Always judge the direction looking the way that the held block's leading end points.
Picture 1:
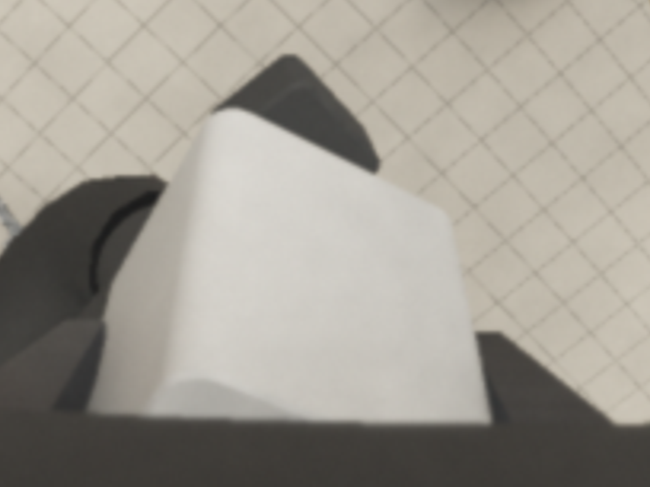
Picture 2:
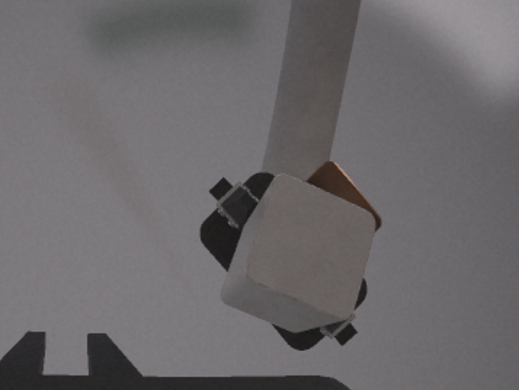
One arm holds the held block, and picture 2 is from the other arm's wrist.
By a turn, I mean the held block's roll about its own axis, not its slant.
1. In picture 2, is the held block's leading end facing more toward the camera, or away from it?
toward
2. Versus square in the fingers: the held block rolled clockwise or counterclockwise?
clockwise
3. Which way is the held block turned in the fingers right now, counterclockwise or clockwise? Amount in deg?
clockwise, 28°
